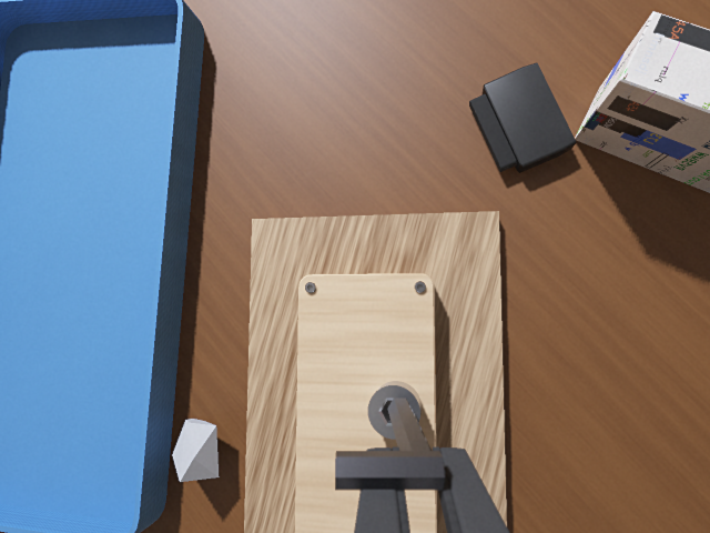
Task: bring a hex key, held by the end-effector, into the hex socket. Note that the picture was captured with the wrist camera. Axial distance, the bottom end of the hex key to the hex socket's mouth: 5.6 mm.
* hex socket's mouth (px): (393,412)
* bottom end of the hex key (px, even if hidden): (399,408)
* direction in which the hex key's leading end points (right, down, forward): [0.00, 0.05, 1.00]
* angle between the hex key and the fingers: 20°
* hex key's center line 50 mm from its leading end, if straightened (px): (383,446)
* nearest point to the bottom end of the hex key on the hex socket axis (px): (392,415)
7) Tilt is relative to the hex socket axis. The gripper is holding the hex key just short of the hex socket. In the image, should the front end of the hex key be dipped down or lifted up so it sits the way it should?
down
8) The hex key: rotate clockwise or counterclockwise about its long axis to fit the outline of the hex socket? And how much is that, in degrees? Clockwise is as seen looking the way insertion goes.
0°
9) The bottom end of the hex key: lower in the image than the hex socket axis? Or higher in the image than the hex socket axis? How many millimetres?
higher, 2.5 mm
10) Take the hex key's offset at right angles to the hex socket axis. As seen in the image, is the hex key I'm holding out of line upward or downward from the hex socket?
upward
